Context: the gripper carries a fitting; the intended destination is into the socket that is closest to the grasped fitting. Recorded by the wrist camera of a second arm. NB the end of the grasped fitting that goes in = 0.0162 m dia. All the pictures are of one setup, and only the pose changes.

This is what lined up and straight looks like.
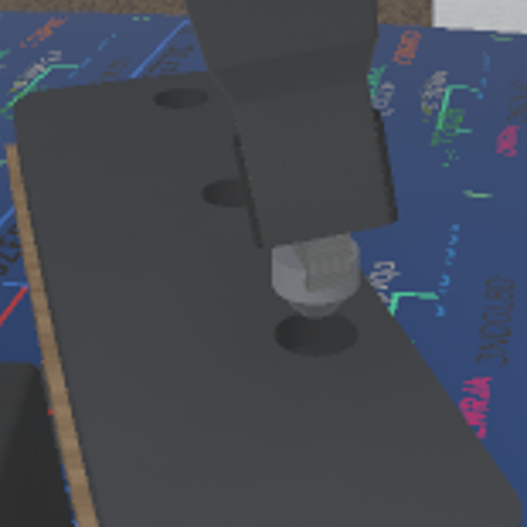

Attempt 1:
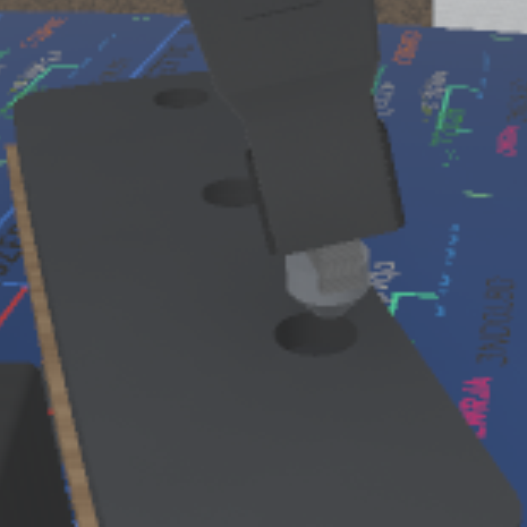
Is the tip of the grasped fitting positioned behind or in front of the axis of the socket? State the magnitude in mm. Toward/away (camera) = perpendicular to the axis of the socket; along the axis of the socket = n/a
behind, 9 mm
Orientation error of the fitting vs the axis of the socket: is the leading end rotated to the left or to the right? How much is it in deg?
right, 2 deg
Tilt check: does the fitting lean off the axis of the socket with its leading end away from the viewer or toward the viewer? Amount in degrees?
away, 1 deg
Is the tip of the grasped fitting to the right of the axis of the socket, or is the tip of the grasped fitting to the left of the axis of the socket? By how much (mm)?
right, 3 mm
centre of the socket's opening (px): (316, 333)

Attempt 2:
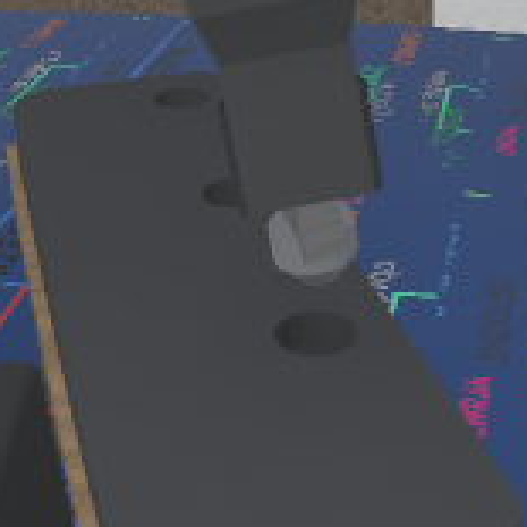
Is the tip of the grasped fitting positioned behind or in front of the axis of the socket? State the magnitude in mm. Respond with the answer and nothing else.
behind, 5 mm
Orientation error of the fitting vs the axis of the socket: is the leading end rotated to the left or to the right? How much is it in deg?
right, 9 deg
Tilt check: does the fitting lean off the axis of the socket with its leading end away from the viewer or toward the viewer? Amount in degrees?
away, 4 deg
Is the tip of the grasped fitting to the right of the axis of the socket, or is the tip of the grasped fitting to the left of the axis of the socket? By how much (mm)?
right, 1 mm
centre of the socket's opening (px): (316, 333)
